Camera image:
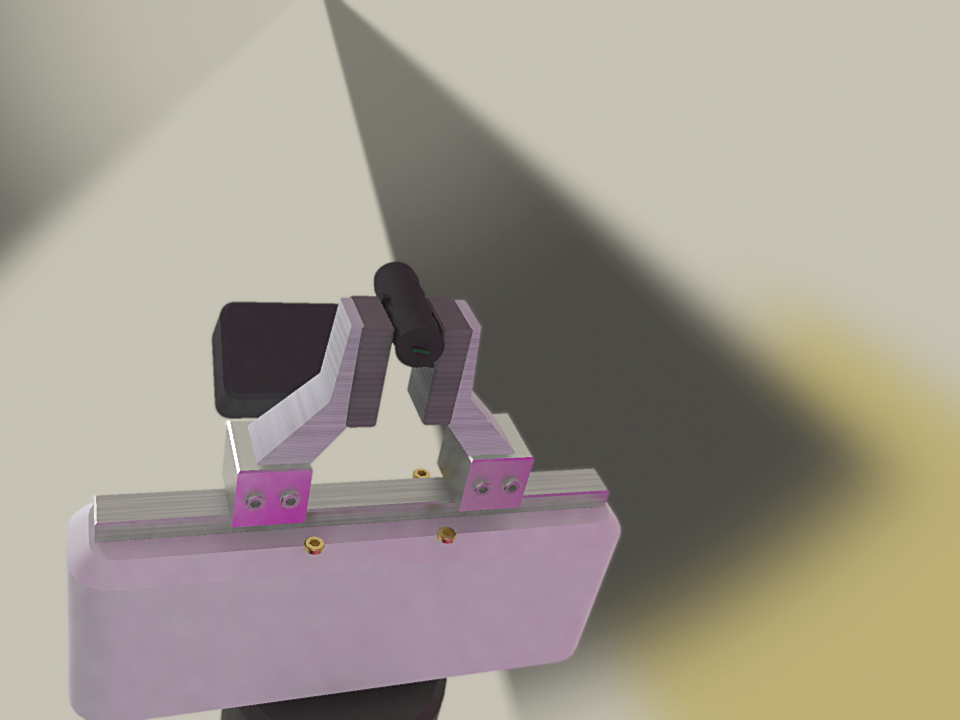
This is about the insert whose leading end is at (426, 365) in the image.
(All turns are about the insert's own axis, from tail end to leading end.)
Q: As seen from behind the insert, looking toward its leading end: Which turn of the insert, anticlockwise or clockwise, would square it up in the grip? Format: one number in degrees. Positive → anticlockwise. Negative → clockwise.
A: -9
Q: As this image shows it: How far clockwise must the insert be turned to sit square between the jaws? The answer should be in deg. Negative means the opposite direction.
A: -9
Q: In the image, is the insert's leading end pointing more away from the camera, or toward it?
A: toward
